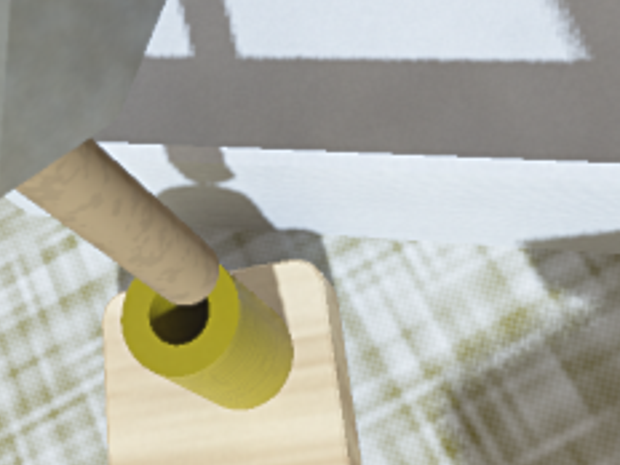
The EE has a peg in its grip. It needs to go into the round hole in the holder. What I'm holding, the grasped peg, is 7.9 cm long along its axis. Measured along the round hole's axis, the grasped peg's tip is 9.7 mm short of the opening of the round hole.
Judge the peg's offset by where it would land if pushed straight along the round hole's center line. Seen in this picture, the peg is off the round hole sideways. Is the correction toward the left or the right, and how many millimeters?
Toward the left, 4.7 mm

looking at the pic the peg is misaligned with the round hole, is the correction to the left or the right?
to the left

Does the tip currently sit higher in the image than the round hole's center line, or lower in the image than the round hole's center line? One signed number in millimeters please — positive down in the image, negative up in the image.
-2.5

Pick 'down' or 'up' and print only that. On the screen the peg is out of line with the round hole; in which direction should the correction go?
down

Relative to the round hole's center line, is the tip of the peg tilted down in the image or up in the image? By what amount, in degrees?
1° down

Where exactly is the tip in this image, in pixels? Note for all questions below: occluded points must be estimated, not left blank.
x=189, y=273

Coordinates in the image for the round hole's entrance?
x=179, y=312

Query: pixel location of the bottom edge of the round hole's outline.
x=178, y=345

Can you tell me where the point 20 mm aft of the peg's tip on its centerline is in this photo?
x=129, y=224

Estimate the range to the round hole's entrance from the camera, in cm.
15.4 cm

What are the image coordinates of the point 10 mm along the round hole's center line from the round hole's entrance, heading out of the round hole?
x=153, y=295

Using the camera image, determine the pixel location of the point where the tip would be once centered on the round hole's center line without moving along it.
x=153, y=295

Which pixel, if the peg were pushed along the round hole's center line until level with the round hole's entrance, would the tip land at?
x=212, y=291

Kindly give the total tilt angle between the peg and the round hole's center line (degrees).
1
